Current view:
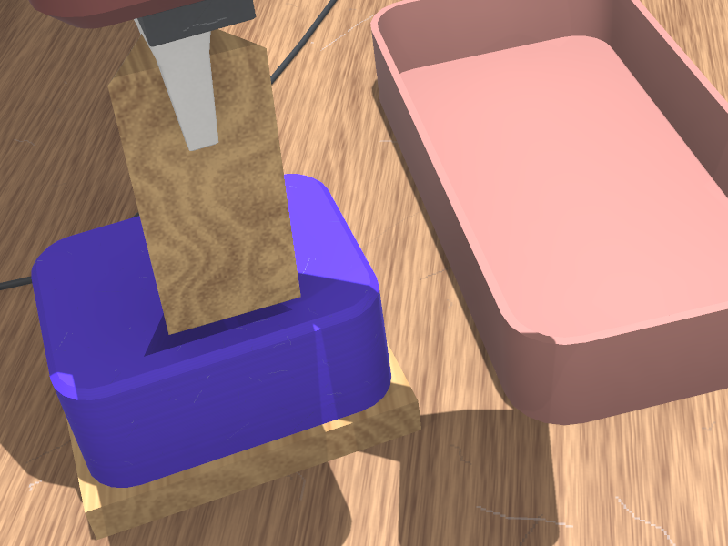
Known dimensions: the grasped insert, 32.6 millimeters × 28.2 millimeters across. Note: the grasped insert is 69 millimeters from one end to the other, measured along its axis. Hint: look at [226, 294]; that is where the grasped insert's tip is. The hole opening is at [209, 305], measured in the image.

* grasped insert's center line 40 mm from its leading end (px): [199, 159]
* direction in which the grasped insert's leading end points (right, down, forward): [0.07, 0.76, 0.65]
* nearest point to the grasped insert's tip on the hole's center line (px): [207, 300]
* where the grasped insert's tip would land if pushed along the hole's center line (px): [227, 299]
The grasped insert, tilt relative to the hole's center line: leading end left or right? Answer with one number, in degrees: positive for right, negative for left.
-3
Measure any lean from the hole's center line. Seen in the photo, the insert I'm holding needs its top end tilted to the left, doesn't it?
Yes
